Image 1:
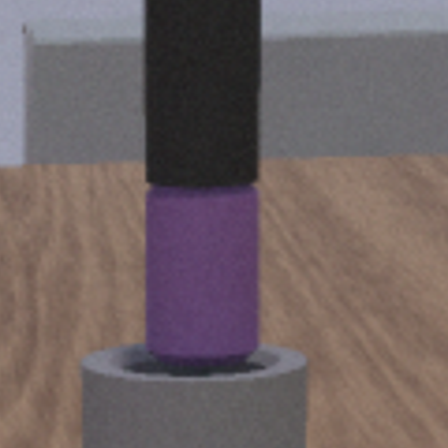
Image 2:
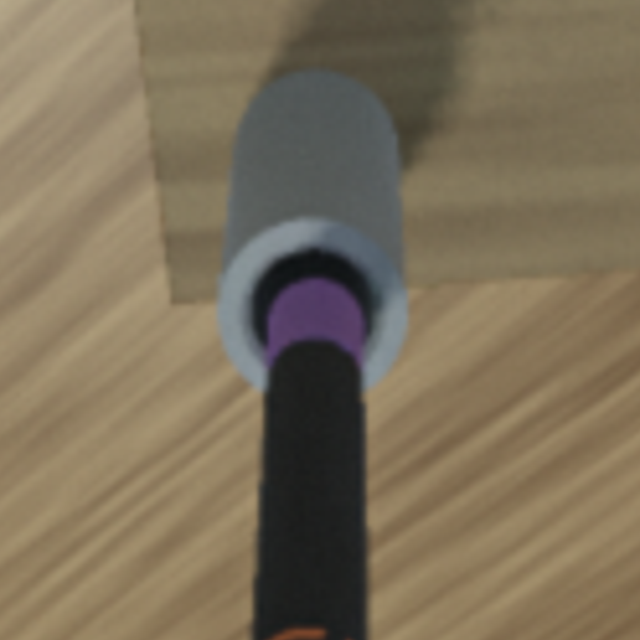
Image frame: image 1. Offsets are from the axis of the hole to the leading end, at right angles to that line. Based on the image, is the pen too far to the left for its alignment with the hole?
No
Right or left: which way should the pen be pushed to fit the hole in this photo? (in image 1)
It should be pushed to the left.
